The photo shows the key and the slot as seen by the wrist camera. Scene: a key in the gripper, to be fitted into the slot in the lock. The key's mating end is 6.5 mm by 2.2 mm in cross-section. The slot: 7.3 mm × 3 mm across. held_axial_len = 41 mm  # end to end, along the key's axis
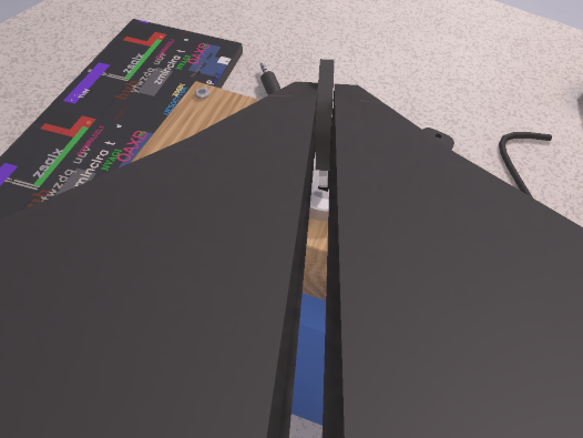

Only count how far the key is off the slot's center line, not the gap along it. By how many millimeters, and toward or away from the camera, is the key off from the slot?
3 mm toward the camera.
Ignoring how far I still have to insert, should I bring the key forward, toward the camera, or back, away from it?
I should bring it back.
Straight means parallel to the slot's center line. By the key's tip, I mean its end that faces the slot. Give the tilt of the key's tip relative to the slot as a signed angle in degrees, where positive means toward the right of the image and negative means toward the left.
+4°
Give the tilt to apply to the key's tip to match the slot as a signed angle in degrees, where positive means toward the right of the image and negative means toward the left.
-4°
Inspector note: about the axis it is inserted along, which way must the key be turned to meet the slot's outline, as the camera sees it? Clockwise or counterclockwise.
clockwise
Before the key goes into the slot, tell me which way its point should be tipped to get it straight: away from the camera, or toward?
Toward
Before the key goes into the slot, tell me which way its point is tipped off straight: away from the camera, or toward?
Away
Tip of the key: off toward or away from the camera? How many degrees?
Away, 6°
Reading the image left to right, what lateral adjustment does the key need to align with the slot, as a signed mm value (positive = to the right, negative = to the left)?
+1 mm
